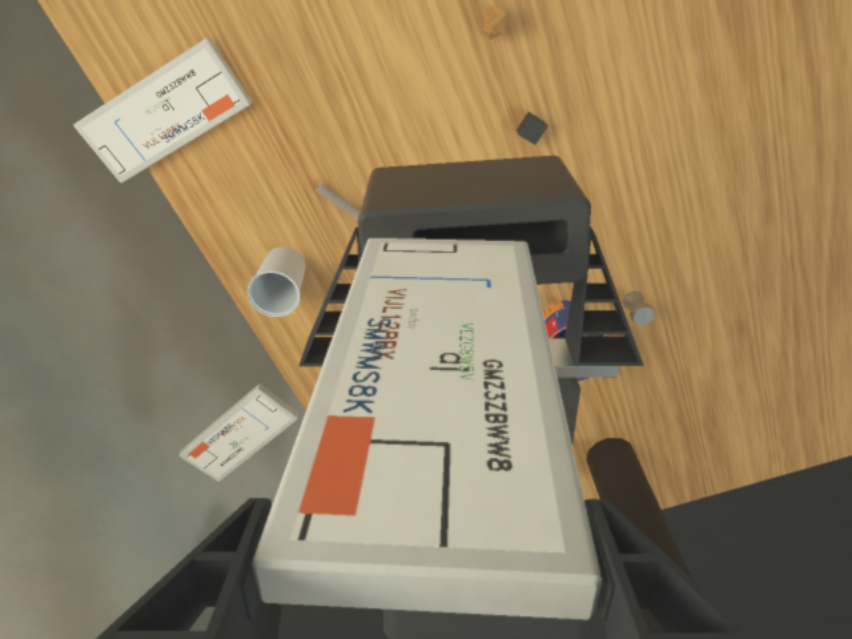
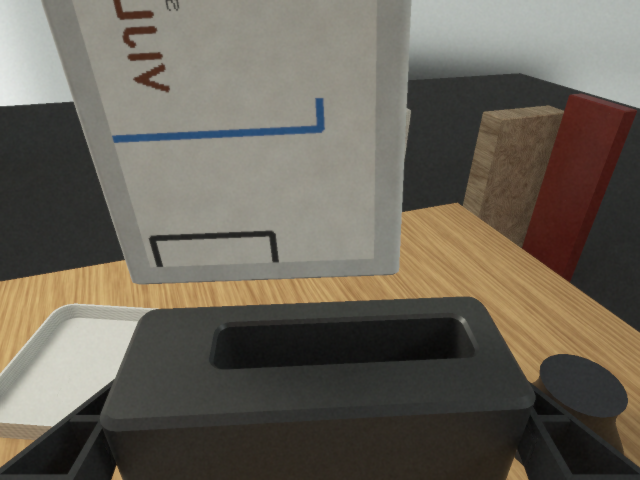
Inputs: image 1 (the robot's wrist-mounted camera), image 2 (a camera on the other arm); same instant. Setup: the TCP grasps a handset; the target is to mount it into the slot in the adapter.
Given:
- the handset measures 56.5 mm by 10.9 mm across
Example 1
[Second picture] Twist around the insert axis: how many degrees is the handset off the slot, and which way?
4°, clockwise

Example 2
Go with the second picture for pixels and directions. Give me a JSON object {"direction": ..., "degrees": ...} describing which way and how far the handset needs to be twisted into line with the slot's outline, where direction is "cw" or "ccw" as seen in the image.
{"direction": "ccw", "degrees": 4}

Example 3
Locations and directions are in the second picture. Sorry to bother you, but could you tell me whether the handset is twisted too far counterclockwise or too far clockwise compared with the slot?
Clockwise

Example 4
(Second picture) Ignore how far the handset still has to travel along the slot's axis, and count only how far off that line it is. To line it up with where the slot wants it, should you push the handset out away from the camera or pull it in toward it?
Pull in

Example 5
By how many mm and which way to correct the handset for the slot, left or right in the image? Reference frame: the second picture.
17 mm right

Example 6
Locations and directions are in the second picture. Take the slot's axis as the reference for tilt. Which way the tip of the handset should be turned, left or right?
It should be turned to the left.

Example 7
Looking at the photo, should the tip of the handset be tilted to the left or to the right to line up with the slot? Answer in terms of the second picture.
To the left.
